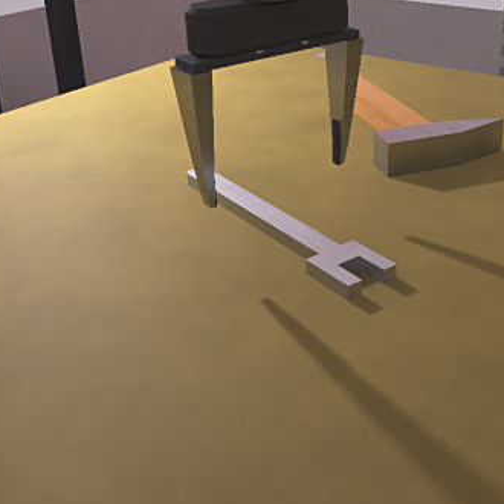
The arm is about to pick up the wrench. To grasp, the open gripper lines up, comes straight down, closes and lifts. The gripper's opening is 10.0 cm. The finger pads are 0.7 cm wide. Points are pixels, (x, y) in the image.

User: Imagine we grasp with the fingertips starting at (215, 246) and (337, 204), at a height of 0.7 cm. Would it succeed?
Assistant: Yes.
